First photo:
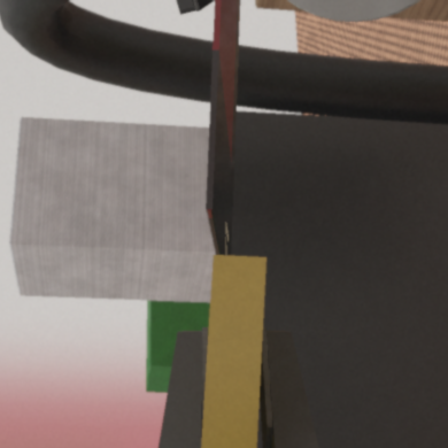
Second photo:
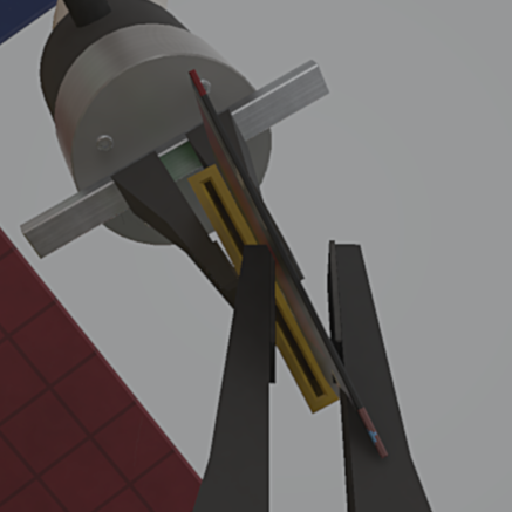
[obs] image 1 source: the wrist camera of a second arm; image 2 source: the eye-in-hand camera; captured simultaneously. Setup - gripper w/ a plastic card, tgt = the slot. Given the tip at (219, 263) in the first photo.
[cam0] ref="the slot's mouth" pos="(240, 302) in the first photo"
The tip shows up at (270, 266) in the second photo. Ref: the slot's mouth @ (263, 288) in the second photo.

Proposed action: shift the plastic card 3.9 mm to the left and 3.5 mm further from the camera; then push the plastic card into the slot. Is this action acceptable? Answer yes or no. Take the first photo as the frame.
No. That move goes the wrong way. Move the plastic card 3.9 mm to the right and 3.5 mm further from the camera. Then push it straight in.
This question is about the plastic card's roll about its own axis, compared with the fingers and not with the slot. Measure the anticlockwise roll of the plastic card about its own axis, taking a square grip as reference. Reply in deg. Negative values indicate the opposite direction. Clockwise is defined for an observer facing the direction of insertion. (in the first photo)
26
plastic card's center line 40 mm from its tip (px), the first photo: (228, 40)
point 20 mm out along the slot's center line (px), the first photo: (247, 187)
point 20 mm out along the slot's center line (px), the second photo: (262, 289)
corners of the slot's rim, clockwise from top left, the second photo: (203, 185), (211, 181), (323, 392), (316, 396)
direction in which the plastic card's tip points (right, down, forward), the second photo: [-0.04, 0.05, 1.00]
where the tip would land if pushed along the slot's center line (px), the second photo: (270, 266)
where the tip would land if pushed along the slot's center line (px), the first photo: (217, 296)
